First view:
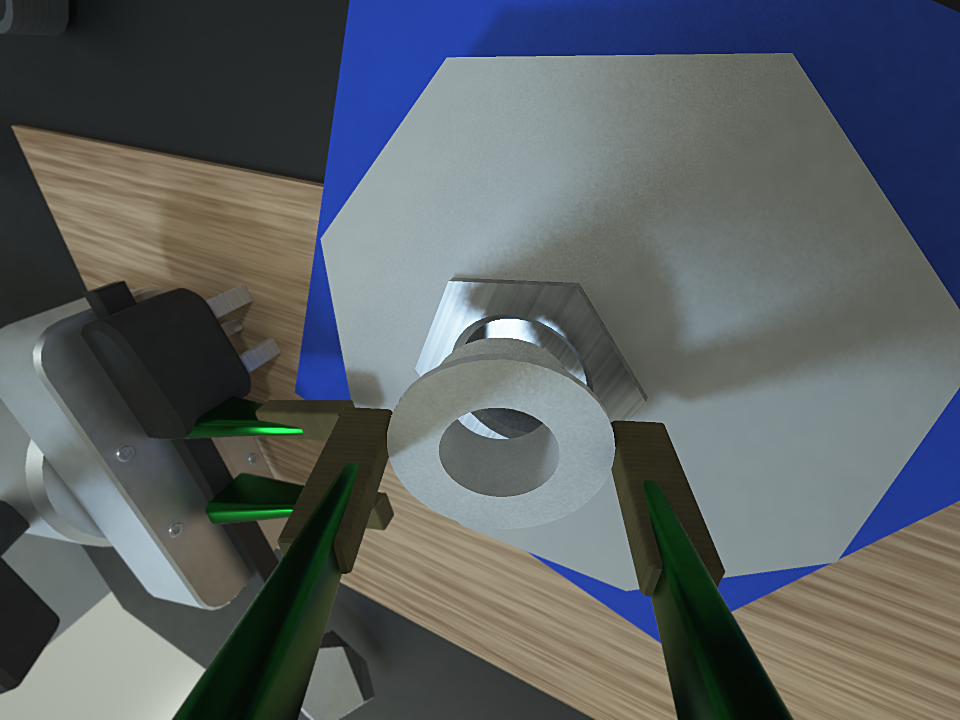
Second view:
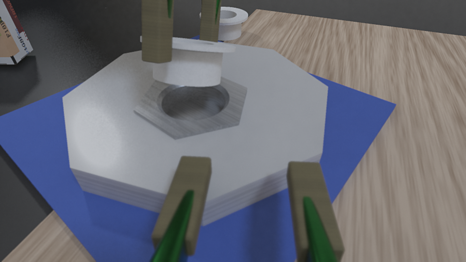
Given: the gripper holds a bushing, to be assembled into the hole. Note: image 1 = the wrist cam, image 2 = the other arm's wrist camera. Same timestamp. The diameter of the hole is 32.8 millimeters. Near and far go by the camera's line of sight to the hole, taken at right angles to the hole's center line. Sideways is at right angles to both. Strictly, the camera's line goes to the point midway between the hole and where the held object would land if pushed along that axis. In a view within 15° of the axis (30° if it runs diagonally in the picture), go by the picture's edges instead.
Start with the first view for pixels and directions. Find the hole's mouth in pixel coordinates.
(517, 383)
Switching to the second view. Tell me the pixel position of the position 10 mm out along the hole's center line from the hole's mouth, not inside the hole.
(191, 80)
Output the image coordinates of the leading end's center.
(187, 79)
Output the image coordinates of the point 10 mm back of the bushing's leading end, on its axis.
(188, 58)
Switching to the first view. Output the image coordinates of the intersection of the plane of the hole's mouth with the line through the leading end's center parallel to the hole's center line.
(517, 375)
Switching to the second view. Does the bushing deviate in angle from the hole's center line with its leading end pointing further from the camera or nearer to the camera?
nearer
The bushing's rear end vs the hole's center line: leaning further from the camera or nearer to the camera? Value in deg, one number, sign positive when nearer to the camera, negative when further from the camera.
-19
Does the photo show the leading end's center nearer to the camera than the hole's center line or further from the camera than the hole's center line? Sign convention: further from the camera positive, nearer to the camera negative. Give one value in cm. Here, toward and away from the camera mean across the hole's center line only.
0.11
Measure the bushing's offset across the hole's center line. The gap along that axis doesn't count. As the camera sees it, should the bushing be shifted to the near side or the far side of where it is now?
the near side
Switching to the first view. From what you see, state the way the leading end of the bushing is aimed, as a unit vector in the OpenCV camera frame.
[0.08, -0.54, 0.83]
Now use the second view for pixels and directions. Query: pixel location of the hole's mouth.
(193, 98)
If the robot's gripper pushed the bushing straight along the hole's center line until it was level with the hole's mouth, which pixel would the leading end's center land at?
(189, 97)
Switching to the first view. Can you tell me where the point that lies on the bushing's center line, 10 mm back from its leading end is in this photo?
(499, 429)
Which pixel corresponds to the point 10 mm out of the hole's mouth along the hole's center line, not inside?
(501, 407)
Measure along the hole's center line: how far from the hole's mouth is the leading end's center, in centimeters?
1.05 cm
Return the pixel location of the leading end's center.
(501, 400)
